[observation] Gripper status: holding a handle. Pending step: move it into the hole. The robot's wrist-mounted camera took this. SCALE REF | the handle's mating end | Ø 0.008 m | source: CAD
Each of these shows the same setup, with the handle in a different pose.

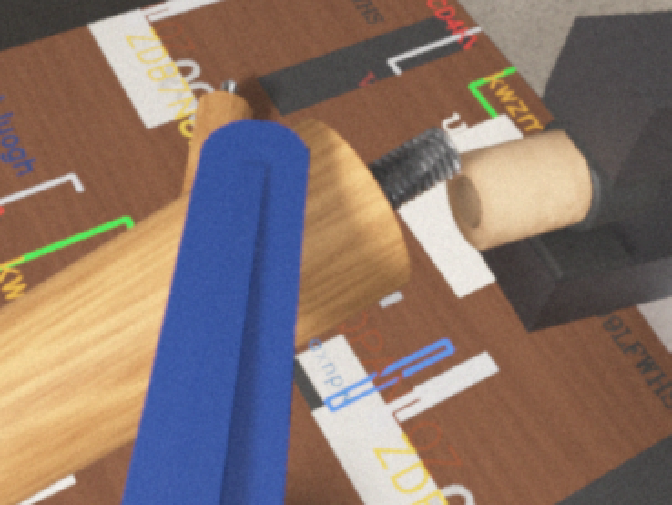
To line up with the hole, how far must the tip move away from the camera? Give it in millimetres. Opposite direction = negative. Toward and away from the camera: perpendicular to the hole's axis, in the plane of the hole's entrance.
10
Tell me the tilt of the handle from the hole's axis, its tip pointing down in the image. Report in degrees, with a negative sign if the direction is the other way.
-16
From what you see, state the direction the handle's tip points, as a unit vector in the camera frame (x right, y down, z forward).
[0.80, -0.50, 0.33]

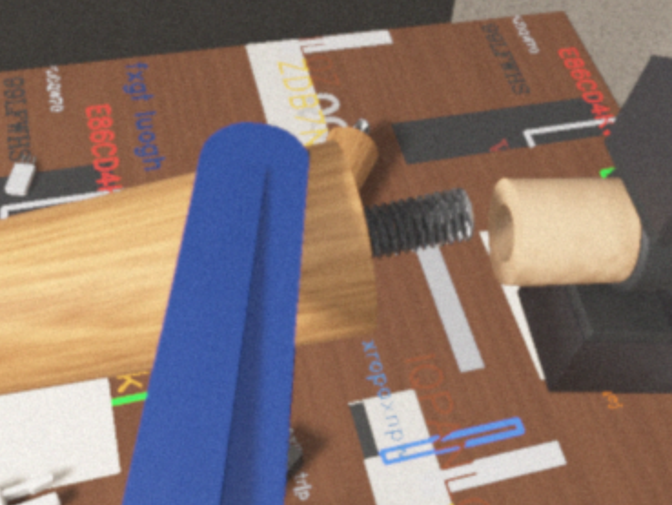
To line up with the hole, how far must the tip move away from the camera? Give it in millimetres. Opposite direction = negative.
4
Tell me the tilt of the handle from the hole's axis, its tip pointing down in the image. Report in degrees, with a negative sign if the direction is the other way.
-10
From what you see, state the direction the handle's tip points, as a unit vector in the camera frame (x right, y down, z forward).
[0.96, -0.20, 0.21]

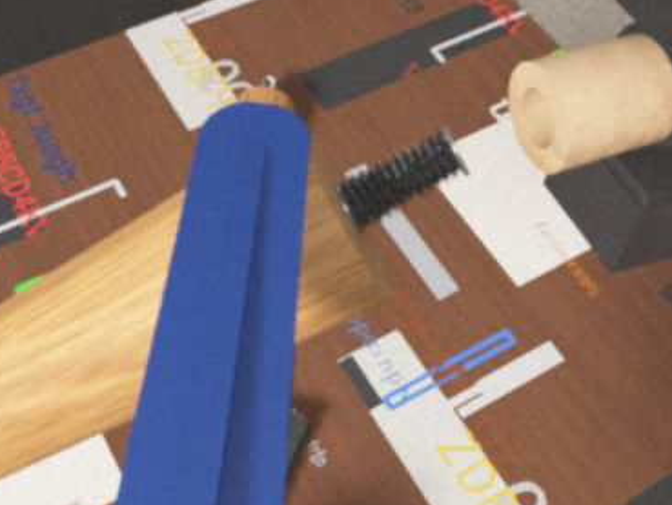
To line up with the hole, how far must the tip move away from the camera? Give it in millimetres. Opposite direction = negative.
1
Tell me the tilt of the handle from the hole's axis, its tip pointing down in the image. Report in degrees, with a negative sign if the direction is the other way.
-12
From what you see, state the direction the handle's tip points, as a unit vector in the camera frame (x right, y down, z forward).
[0.88, -0.47, -0.06]
